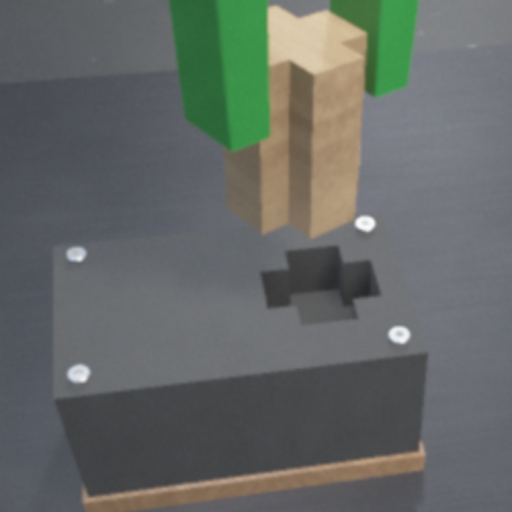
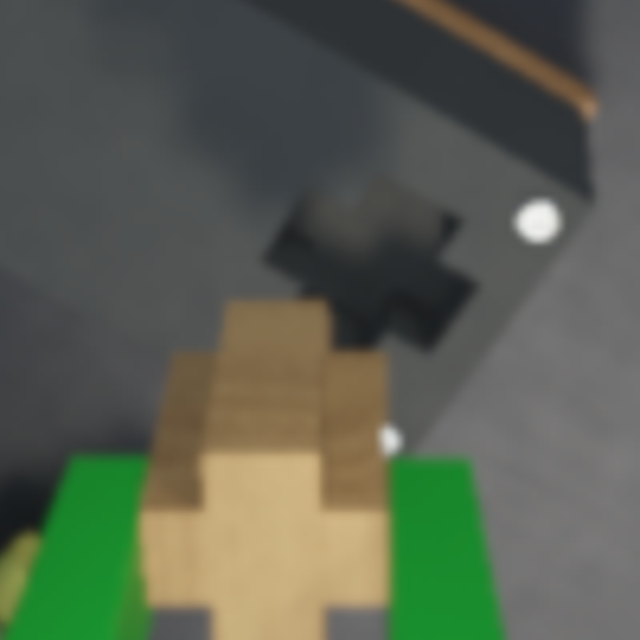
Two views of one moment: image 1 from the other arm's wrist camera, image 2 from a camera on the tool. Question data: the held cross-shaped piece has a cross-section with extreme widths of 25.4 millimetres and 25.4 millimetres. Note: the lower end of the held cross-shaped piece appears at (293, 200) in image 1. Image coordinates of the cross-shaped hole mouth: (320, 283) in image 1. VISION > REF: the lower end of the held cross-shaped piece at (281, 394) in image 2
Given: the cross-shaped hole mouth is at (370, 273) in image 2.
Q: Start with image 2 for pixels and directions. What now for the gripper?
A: Swing the held cross-shaped piece's rear end 4 deg left, pivoting on its leading end. Twist it 31 deg clockwise, as seen from its rear end. Move the held cross-shaped piece 7.9 mm right and 3.9 mm to the near side. Then slide it straight in.
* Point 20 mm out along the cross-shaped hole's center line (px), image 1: (318, 213)
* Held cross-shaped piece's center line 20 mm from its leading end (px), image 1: (293, 109)
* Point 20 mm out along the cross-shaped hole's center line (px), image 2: (357, 346)
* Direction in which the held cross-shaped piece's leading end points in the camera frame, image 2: [0.00, -0.47, 0.88]
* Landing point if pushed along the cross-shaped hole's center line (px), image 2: (307, 286)
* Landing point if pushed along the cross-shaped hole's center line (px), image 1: (298, 304)
